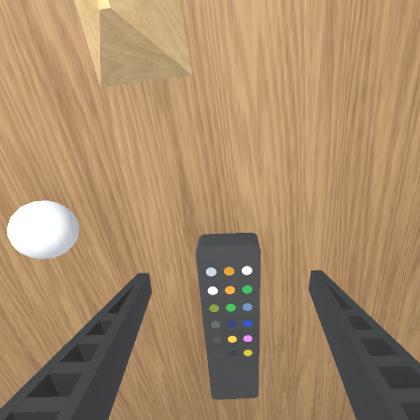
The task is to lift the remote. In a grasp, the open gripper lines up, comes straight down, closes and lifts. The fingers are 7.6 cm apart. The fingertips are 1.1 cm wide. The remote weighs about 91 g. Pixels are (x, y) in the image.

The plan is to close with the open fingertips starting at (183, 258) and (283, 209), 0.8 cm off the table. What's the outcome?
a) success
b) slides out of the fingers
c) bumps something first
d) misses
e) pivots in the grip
b
